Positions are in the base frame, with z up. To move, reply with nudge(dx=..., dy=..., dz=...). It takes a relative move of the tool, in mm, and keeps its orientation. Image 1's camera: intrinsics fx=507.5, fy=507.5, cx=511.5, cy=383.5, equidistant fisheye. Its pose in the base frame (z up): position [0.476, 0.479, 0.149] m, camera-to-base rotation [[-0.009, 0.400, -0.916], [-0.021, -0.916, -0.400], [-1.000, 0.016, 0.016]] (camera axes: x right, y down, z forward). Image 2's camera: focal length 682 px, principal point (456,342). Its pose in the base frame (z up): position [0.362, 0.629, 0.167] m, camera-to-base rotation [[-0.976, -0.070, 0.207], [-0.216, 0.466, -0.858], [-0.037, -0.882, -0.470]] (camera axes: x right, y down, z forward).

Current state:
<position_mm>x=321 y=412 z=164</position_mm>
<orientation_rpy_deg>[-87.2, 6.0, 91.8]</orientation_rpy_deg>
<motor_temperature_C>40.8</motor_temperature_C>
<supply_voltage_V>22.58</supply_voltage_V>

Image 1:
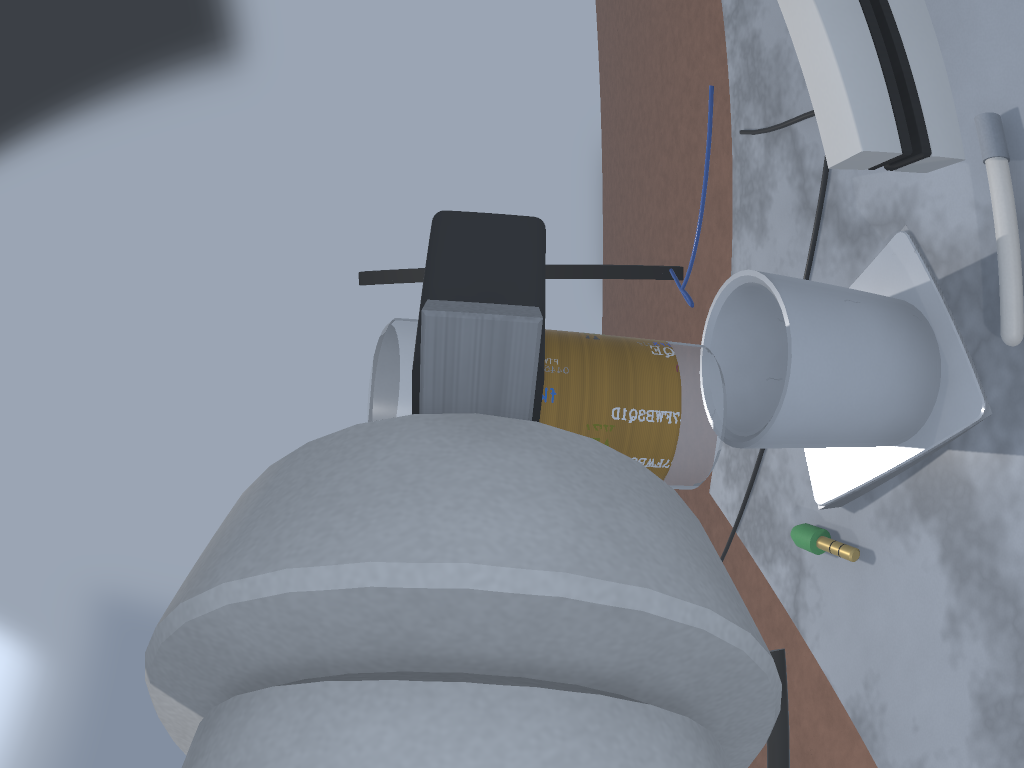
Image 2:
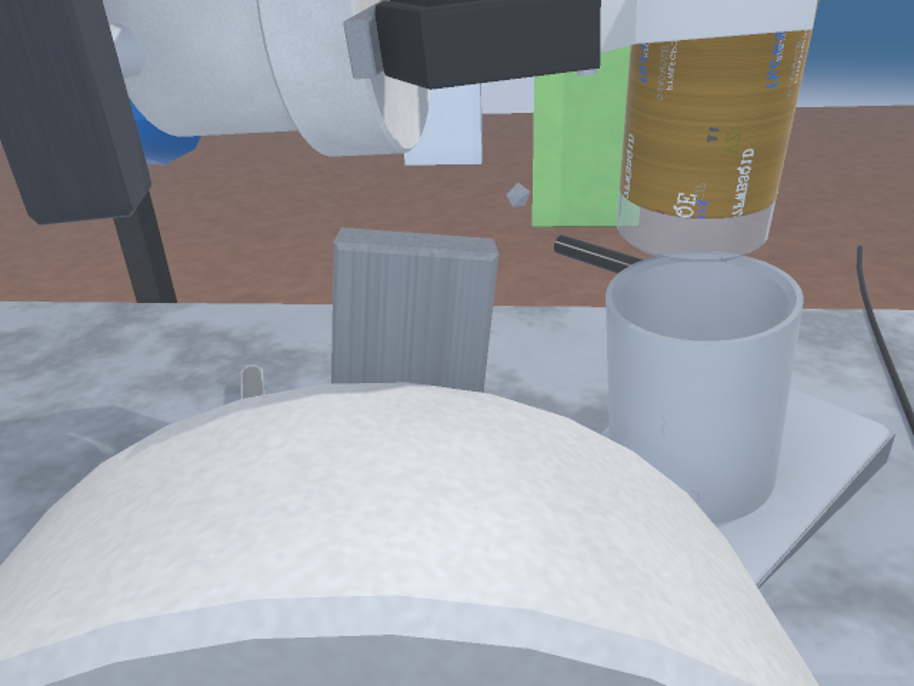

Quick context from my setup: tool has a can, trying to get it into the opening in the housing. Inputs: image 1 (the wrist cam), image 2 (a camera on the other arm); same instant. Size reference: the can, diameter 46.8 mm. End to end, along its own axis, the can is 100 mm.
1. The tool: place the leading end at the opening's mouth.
nudge(dx=-3, dy=19, dz=-13)

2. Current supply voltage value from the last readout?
22.58 V

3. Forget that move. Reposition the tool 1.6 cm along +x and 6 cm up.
nudge(dx=16, dy=0, dz=60)
